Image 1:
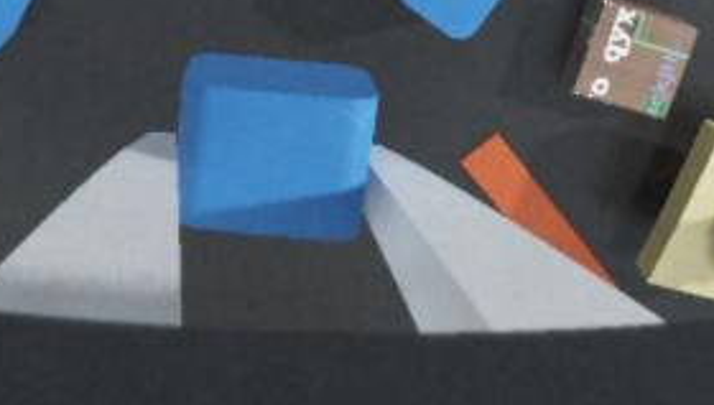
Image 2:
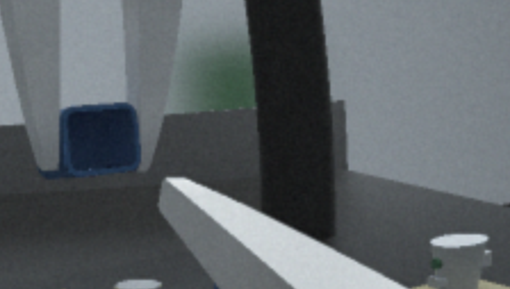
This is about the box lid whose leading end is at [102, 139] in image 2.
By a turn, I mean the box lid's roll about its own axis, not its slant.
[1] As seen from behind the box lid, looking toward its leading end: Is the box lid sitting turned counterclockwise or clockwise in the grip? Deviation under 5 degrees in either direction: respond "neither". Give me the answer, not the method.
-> clockwise
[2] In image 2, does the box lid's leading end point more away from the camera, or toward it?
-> toward
